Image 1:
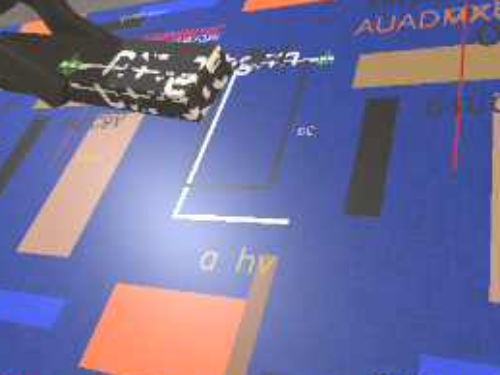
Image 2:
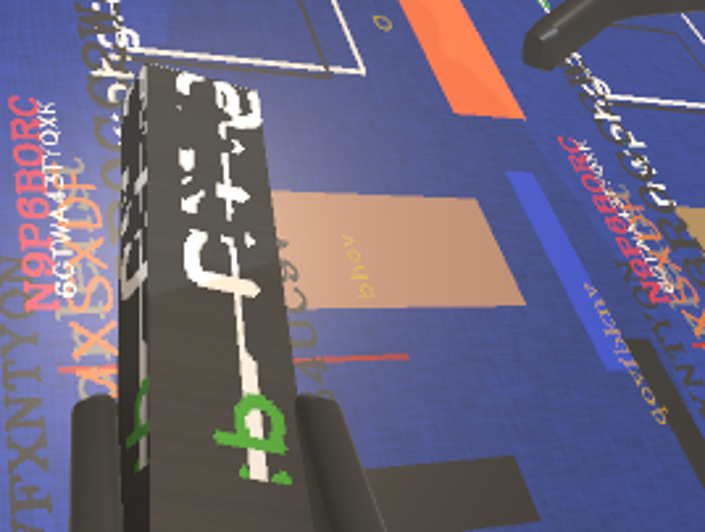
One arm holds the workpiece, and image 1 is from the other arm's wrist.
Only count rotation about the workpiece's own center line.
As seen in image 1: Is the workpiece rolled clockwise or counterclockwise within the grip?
counterclockwise
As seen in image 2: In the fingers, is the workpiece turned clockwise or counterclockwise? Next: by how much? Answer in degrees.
19° clockwise
